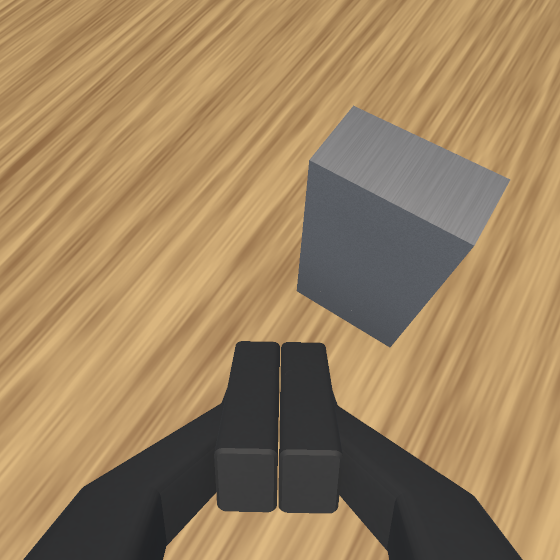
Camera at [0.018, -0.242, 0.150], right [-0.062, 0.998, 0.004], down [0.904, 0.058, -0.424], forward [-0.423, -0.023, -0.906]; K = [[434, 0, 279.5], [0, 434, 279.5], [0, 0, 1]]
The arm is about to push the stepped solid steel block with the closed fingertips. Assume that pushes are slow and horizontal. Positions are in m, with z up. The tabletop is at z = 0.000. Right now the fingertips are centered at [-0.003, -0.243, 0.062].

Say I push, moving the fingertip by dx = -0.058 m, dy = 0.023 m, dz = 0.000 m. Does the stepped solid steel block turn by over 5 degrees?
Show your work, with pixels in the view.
The push goes from [280, 366] to [381, 153].
In the view, it goes mostly up.
The center of mass is at [386, 238]. Projected to the push's height, it's at [416, 170].
The push's line passes left of the center of mass.
Pushing up, left of the center of mass, turns it clockwise.
Answer: Yes.

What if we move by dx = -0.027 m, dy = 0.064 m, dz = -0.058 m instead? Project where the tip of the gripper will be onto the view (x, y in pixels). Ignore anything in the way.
[466, 343]

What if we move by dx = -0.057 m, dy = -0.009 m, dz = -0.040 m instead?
[265, 229]

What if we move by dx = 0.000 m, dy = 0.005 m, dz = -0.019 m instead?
[300, 387]
